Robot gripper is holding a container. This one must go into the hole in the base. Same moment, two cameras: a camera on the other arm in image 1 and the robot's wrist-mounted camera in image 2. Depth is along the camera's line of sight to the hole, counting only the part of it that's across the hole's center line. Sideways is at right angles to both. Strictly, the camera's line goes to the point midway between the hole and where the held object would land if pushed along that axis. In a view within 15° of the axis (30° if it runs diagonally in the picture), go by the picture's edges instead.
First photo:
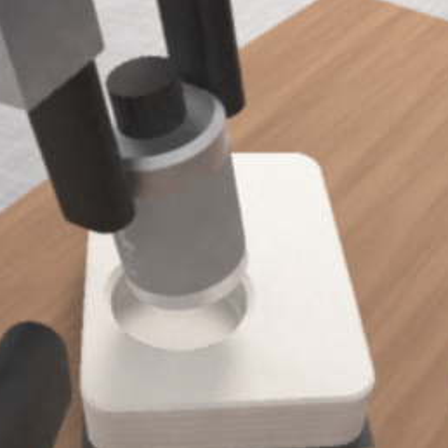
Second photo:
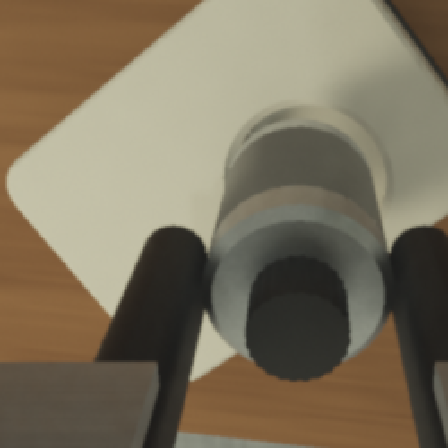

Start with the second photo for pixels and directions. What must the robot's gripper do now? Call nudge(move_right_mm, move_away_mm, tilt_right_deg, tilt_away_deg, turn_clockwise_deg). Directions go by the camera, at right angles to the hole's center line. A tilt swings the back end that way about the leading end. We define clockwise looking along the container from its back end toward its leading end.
nudge(1.5, 2.4, -10, -3, 0)
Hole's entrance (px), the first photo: [179, 293]
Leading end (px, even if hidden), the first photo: [187, 268]
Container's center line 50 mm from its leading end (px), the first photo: [152, 120]
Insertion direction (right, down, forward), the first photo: [-0.07, 0.72, 0.70]
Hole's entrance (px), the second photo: [307, 183]
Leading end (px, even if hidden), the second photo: [300, 185]
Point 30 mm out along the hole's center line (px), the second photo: [288, 222]
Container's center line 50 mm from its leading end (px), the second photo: [298, 296]
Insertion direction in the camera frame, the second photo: [0.14, -0.29, 0.95]
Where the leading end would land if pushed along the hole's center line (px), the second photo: [306, 172]
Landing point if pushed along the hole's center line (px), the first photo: [187, 297]
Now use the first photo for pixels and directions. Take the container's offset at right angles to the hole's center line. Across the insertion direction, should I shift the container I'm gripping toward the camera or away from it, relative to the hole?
I should shift it away from the camera.
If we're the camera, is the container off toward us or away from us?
toward us
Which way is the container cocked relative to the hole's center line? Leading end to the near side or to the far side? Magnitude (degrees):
Far side, 3°
